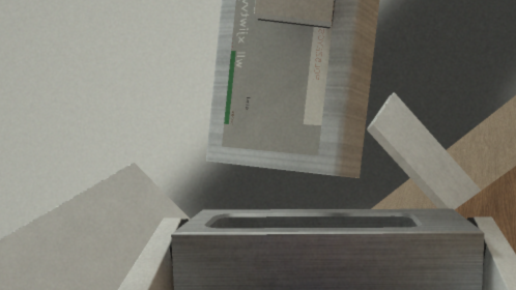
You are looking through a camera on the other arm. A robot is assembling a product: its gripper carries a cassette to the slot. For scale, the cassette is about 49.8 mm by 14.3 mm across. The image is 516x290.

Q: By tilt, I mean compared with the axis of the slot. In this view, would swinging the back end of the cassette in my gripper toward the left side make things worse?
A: No

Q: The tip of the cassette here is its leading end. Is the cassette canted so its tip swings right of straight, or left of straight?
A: Left

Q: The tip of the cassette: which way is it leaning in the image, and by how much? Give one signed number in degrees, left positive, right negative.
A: 6.9°

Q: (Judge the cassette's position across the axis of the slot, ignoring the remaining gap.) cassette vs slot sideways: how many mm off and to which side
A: 9.7 mm, left

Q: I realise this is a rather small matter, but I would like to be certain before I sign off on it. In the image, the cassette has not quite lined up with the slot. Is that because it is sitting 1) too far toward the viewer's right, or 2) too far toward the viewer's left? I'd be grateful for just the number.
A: 2

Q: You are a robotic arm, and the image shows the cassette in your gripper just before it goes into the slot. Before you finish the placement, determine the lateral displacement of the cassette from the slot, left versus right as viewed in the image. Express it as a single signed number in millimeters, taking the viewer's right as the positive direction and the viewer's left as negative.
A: -9.7 mm

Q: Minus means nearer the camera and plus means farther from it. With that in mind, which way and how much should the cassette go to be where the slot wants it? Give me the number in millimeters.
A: -23.4 mm

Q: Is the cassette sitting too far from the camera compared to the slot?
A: Yes

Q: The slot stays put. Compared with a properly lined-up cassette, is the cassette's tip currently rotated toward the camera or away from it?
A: The tip is rotated 5.6° toward the camera.

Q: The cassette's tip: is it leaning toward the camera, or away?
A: toward

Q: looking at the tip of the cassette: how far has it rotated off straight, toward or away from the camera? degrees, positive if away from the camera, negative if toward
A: -5.6°
